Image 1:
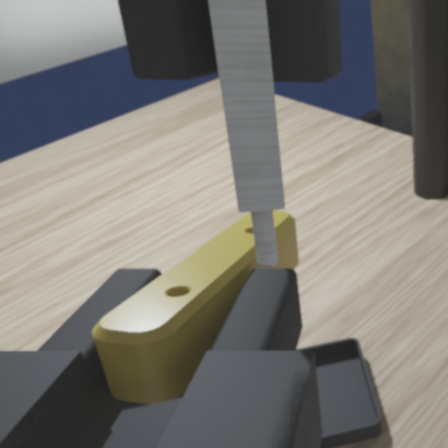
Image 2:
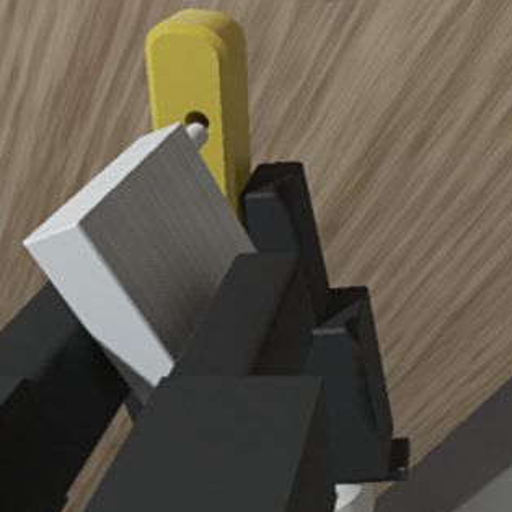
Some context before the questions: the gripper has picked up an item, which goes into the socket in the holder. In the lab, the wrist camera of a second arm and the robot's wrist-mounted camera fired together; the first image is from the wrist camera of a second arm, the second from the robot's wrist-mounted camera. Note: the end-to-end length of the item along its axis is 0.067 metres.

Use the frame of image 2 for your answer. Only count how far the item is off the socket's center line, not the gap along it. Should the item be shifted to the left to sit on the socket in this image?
Yes

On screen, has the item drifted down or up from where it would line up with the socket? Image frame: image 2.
Up

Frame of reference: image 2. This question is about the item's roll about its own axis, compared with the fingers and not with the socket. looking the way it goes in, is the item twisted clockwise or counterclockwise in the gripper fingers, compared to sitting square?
counterclockwise

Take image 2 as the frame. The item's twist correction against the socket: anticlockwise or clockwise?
The twist correction is clockwise.

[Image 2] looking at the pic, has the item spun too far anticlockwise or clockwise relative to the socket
anticlockwise

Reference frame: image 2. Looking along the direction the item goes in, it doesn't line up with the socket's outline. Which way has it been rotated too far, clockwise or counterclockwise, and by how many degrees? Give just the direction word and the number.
counterclockwise 27
